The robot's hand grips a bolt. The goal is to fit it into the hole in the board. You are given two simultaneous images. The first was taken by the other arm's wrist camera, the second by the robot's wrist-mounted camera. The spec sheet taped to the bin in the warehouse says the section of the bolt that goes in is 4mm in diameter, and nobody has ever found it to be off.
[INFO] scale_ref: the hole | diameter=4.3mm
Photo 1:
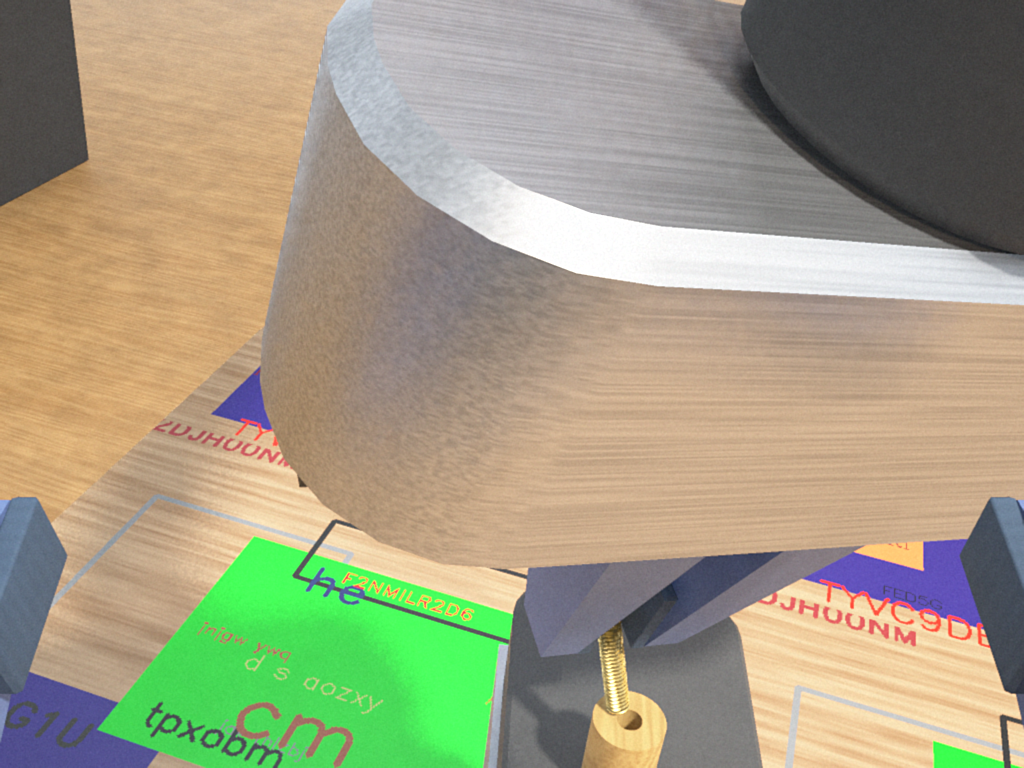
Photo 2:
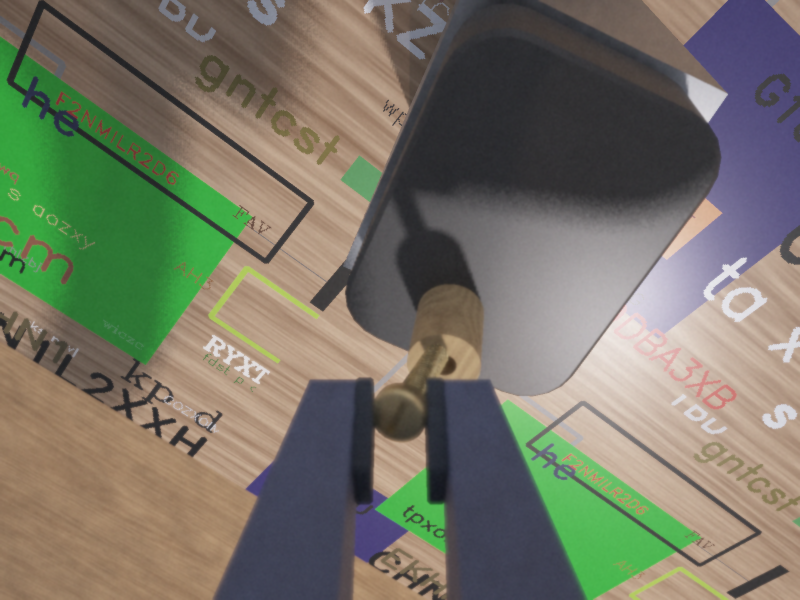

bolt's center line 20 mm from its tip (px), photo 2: (404, 404)
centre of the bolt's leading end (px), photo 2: (436, 355)
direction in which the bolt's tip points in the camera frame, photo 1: [0.12, 0.93, 0.36]
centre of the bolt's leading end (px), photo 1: (618, 707)
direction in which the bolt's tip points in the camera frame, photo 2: [0.27, -0.27, 0.92]
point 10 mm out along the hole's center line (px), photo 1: (639, 678)

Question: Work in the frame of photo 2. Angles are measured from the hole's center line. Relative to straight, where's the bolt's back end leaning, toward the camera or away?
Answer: It's leaning toward the camera.
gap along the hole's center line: 1 mm
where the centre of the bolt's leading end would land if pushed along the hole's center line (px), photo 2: (437, 352)

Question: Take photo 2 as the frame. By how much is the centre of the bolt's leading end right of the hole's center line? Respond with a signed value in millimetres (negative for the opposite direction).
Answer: -1

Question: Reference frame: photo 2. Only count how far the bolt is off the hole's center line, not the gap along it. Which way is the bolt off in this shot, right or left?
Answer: It's off to the left.
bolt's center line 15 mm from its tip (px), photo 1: (609, 631)
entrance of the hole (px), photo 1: (629, 720)
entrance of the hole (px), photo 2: (443, 365)

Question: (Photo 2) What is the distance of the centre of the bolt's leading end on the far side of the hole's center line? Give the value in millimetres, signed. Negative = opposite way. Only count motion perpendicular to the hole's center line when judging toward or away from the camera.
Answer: -2

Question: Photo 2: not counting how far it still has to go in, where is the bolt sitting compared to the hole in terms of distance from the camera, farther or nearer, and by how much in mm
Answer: nearer, 2 mm
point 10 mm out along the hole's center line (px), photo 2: (438, 404)

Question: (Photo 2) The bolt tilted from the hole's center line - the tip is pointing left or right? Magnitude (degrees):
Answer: right, 9°

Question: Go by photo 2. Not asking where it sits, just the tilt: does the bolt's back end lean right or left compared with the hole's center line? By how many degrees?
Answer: left, 9°
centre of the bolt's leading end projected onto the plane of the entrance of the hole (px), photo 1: (617, 710)
